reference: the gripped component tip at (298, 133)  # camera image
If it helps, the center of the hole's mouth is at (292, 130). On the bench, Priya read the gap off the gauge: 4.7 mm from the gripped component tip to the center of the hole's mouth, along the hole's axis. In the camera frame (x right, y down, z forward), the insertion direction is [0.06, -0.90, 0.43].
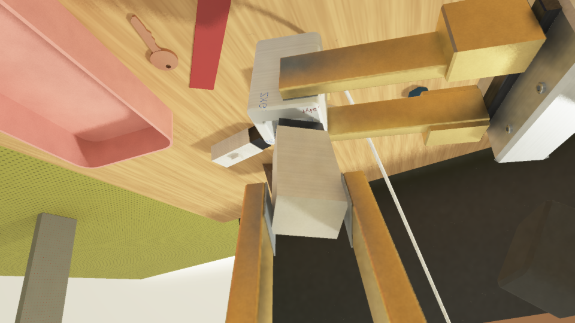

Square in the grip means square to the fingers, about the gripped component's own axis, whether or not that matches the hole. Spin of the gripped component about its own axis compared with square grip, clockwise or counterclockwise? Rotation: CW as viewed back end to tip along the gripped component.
Clockwise
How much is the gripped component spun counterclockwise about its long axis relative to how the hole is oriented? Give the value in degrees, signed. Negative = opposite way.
-22
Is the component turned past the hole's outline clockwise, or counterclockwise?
clockwise
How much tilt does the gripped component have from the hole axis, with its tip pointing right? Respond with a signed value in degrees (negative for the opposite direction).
-4
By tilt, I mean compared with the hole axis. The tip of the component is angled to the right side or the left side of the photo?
It is angled to the left side.
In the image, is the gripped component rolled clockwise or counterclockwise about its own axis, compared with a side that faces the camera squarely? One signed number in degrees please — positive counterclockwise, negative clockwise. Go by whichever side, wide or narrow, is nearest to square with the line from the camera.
-15
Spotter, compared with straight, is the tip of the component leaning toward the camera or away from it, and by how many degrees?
Away from the camera, 31°
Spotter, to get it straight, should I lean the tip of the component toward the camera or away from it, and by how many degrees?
Toward the camera, 31°
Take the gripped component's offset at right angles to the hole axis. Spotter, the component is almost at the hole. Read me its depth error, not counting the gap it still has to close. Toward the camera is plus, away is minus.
+4.2 mm
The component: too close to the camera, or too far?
Too close
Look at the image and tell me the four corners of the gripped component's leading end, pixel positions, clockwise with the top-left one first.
(280, 117), (320, 122), (315, 148), (276, 144)
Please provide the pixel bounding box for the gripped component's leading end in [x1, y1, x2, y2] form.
[276, 117, 320, 148]
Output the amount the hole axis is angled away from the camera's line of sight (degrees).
58
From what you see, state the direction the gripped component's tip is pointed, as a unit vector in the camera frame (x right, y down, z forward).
[-0.03, -0.55, 0.83]
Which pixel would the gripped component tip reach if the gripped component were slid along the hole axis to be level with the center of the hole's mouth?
(298, 126)
